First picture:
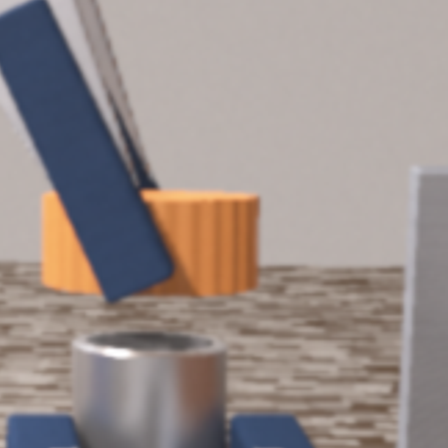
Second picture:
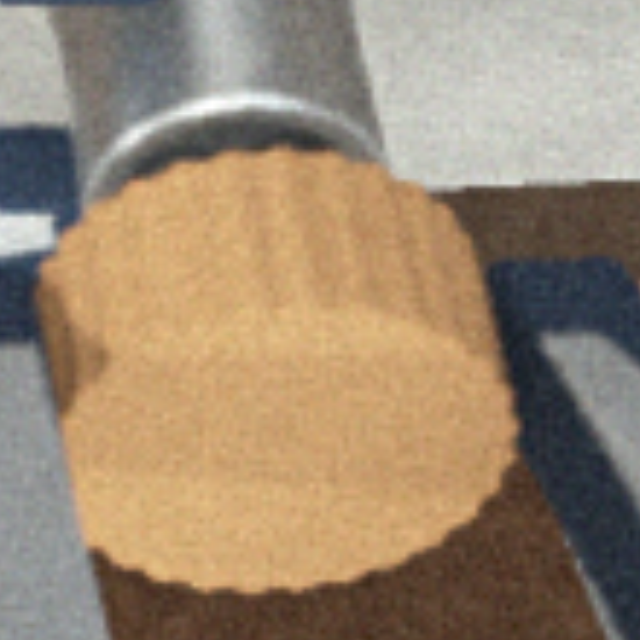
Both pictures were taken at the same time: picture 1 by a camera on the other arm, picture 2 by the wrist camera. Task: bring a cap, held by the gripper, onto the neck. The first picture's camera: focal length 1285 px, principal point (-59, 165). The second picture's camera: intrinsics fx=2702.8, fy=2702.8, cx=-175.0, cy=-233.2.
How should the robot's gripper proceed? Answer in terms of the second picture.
It's lined up and straight, so push it straight on.
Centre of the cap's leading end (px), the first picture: (149, 283)
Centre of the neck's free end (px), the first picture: (149, 341)
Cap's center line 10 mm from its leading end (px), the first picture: (149, 206)
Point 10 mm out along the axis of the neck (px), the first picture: (149, 263)
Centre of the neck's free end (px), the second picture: (237, 209)
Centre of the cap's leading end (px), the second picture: (253, 300)
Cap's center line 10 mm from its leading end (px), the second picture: (277, 435)
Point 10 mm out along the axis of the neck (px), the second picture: (259, 334)
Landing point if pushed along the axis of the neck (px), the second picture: (237, 209)
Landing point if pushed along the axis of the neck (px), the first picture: (149, 341)
